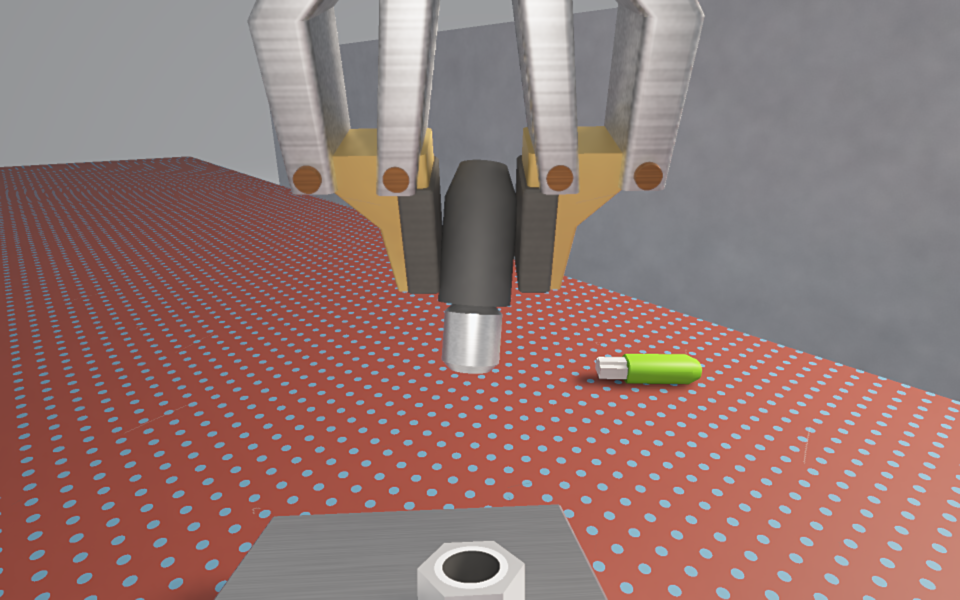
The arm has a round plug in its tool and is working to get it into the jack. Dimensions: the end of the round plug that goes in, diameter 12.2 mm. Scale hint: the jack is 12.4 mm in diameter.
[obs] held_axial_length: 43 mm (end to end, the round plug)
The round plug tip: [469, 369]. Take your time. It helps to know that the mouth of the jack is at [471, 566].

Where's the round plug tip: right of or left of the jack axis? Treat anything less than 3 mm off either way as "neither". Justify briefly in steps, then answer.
Tip at [469, 369], jack at [471, 566]
Gap along the axis ≈ 41.5 mm
Pushed straight in, it lands at [472, 560]
Its miss has a component of 0.8 px right
Scale that way ≈ 4.69 px/mm
Offset = 0.8 / 4.69 = 0.2 mm
Answer: neither
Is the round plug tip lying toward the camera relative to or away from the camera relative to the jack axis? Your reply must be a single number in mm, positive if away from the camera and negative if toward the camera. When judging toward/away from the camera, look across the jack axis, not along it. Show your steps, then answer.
Tip at [469, 369], jack at [471, 566]
Gap along the axis ≈ 41.5 mm
Pushed straight in, it lands at [472, 560]
Its miss has a component of 5.4 px away from the camera
Scale that way ≈ 2.65 px/mm
Offset = 5.4 / 2.65 = 2.0 mm
Answer: 2.0
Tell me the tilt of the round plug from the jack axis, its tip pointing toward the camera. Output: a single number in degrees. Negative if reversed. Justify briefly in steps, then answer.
Tip at [469, 369]
30 mm back along its center line: [479, 227]
If it were straight, that would be at [468, 226]
The difference has a component of 0.1 px toward the camera
At about 0.47 px/mm, that's 0.1 / 0.47 = 0.2 mm
Its rear end leans asin(0.2 / 30) = 0° that way
Answer: 0
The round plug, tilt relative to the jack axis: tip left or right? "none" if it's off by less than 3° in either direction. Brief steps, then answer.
Tip at [469, 369]
30 mm back along its center line: [479, 227]
If it were straight, that would be at [468, 226]
The difference has a component of 11.3 px right
At about 4.8 px/mm, that's 11.3 / 4.8 = 2.4 mm
Its rear end leans asin(2.4 / 30) = 5° that way, so its tip points left
Answer: Left
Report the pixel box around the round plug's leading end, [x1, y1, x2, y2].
[449, 365, 489, 373]
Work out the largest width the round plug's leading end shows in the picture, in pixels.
40 px
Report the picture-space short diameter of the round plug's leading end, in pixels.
8 px
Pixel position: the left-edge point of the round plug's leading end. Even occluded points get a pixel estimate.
[449, 368]
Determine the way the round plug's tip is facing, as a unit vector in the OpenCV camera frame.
[-0.07, 1.00, 0.05]
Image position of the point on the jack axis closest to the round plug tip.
[468, 371]
